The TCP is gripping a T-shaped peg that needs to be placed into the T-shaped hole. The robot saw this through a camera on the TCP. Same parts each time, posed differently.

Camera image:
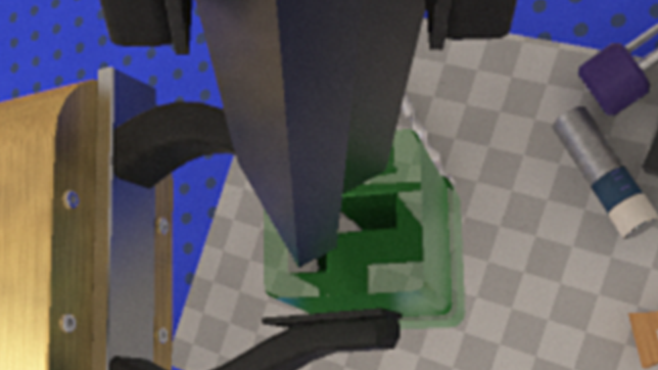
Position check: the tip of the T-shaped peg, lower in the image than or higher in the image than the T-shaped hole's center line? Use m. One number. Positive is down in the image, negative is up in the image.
0.0000

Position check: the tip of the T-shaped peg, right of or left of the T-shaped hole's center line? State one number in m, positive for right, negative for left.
0.0022

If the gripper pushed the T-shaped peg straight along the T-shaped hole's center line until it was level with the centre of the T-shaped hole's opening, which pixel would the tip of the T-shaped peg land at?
[350, 213]

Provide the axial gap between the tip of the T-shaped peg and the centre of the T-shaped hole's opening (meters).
0.0246 m

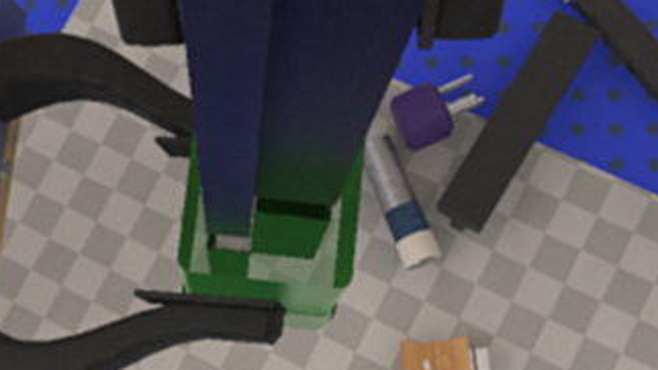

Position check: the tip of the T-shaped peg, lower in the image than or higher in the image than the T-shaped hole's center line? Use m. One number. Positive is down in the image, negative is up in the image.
-0.0002

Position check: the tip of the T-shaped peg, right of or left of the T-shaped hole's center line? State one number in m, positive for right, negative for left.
0.0000

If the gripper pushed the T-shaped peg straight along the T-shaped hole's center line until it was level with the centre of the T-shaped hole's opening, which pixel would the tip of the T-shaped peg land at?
[273, 193]

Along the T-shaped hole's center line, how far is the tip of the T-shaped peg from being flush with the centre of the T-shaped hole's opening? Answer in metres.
Hard to tell when looking along the axis: probably 0.0000 to 0.0200 m. A look from the side would settle it.

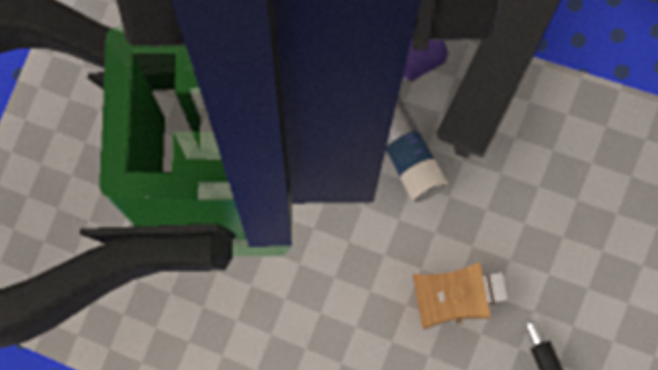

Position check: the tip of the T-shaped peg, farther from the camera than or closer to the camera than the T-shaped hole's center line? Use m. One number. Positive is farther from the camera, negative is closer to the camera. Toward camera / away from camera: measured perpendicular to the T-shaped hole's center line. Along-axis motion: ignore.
-0.0210

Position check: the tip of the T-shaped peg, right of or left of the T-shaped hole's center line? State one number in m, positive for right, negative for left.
0.0194

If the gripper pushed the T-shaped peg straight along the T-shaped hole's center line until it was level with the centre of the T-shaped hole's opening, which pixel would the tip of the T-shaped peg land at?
[310, 189]

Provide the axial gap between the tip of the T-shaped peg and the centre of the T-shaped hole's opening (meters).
0.0020 m

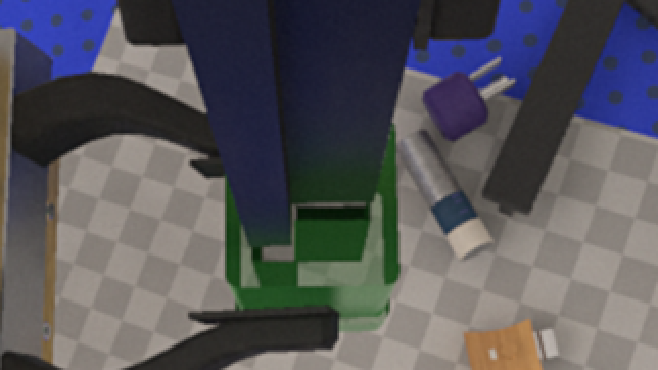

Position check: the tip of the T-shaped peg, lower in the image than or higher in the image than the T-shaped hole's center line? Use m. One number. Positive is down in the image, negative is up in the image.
0.0000

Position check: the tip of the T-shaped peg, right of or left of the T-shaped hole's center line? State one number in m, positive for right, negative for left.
0.0000

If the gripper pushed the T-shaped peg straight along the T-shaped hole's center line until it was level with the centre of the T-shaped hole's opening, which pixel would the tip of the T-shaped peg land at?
[311, 200]

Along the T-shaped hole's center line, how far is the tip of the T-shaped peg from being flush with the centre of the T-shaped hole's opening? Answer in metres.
Hard to tell when looking along the axis: probably 0.0000 to 0.0210 m. A look from the side would settle it.

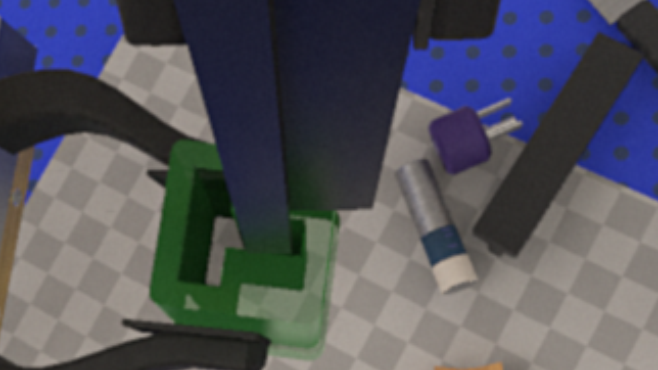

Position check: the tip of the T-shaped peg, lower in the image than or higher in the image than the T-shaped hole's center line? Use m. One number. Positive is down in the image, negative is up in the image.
-0.0040

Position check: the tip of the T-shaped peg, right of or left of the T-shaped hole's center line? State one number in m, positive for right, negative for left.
0.0135

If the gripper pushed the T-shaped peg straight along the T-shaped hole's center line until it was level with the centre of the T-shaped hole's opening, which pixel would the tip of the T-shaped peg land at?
[309, 210]

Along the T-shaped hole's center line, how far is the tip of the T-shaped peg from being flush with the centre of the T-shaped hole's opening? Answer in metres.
Hard to tell when looking along the axis: probably 0.0030 to 0.0240 m. A look from the side would settle it.

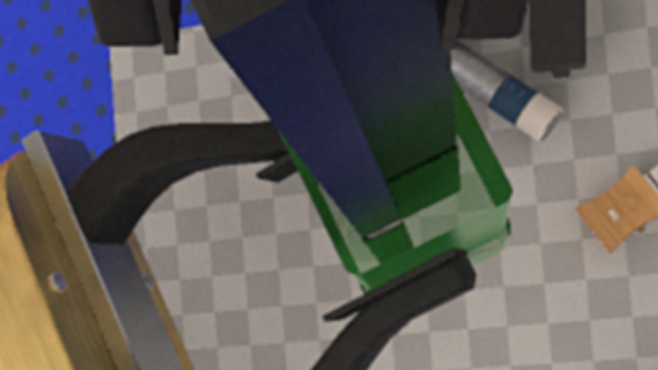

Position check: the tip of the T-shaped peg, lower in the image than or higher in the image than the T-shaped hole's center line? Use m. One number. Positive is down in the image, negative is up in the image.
0.0001

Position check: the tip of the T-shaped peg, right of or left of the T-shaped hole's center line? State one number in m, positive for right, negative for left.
0.0001

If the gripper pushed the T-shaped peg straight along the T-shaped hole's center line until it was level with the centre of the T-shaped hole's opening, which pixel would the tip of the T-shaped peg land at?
[392, 158]

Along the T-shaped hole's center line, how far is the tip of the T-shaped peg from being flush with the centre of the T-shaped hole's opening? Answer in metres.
Hard to tell when looking along the axis: probably 0.0000 to 0.0120 m. A look from the side would settle it.

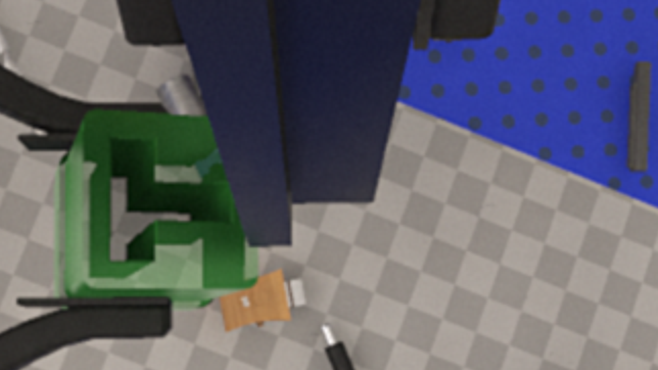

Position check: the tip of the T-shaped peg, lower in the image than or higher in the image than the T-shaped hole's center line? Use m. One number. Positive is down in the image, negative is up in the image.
-0.0015

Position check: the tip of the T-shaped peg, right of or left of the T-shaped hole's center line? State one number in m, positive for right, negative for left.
0.0243

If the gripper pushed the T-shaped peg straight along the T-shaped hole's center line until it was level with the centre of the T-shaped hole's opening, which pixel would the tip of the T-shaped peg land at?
[288, 198]

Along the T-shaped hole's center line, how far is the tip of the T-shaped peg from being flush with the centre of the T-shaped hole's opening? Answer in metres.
Hard to tell when looking along the axis: probably 0.0040 to 0.0250 m. A look from the side would settle it.
